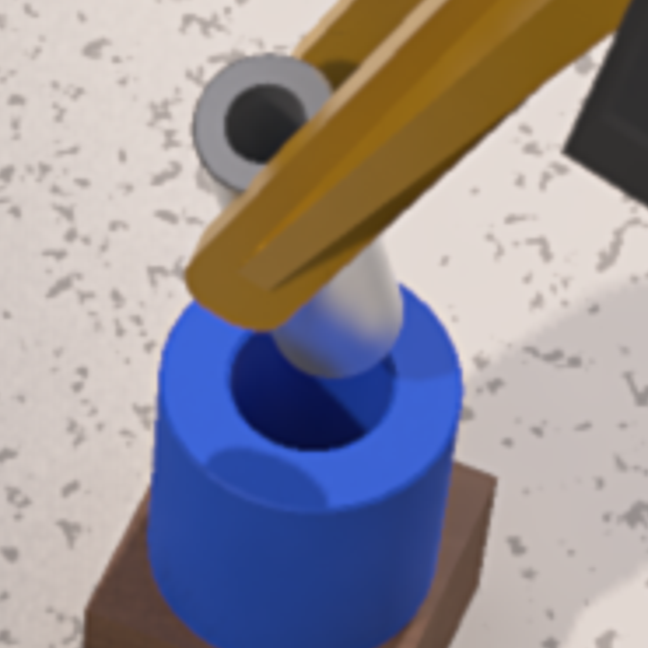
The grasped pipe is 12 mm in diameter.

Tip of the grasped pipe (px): (336, 313)
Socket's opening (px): (311, 380)
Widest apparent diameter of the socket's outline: 163 px
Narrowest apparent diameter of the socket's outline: 136 px
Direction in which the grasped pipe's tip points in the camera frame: [0.16, 0.18, 0.97]
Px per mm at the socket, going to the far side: 9.2
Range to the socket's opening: 48.5 cm
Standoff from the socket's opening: 0.0114 m
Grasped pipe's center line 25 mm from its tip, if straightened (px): (355, 150)
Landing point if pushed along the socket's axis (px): (328, 382)
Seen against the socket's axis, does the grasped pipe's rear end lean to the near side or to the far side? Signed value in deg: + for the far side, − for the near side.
-18.5
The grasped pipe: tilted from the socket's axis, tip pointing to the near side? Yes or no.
No
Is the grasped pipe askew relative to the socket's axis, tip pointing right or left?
Right
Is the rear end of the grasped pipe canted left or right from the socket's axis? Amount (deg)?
Left, 7.8 degrees
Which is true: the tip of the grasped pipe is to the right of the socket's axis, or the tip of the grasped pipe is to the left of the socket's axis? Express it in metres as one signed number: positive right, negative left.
+0.0016
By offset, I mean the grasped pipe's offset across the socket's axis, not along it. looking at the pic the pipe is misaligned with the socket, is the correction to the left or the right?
to the left
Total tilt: 20.0 degrees
